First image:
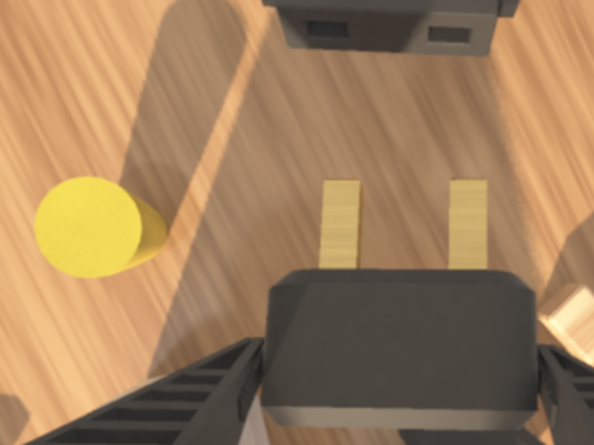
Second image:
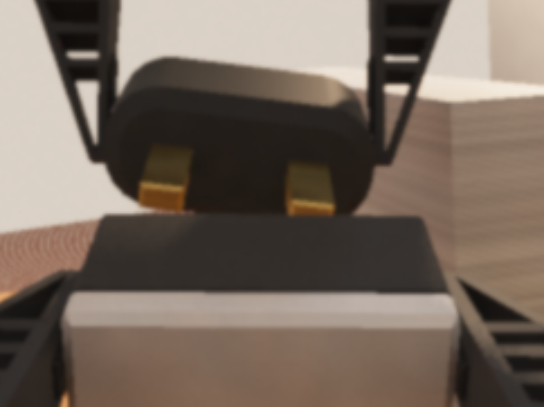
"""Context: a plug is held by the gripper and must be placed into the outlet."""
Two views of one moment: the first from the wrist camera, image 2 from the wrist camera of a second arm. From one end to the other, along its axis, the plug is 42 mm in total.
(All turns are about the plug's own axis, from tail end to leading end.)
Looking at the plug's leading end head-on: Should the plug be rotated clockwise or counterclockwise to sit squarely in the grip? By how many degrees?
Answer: Counterclockwise, 7°

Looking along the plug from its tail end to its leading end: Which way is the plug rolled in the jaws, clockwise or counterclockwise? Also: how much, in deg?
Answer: Counterclockwise, 7°

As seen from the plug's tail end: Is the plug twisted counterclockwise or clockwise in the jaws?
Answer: Counterclockwise
